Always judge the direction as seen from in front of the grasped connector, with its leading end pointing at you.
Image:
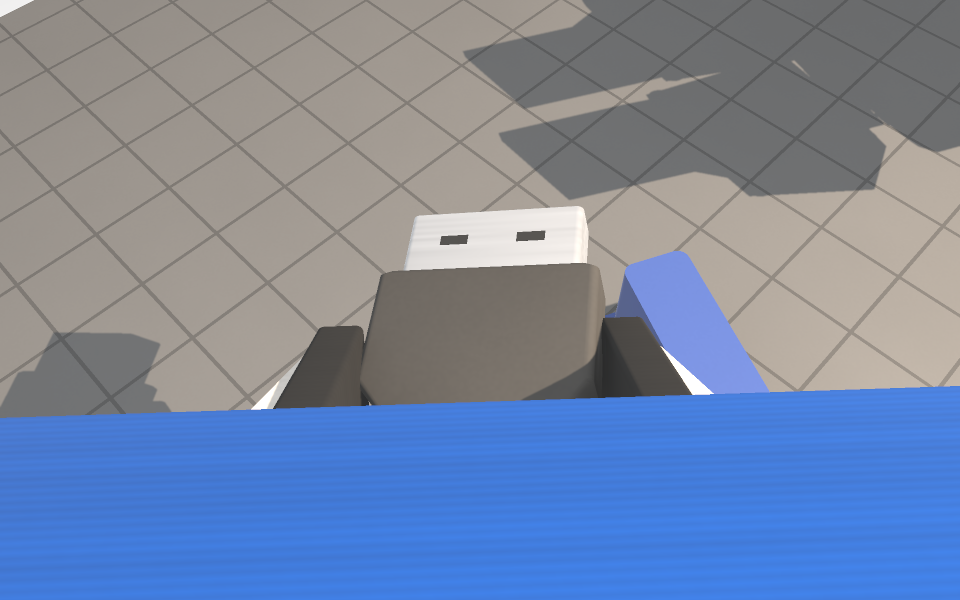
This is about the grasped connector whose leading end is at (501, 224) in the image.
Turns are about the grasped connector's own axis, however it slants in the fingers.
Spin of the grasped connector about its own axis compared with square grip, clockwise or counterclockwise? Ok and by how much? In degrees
clockwise, 13 deg
